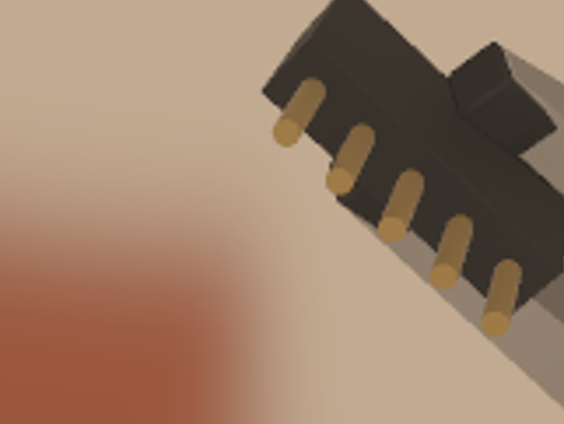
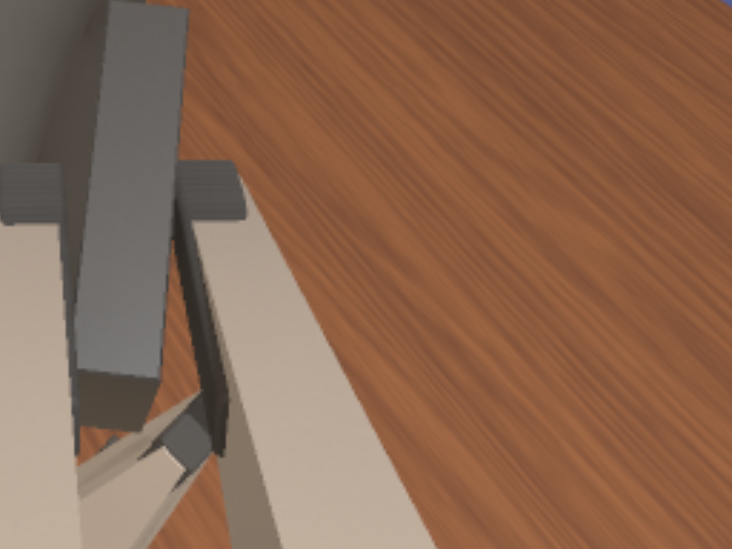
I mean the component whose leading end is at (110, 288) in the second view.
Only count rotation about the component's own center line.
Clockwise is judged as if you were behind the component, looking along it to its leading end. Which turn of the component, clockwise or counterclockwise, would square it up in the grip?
counterclockwise
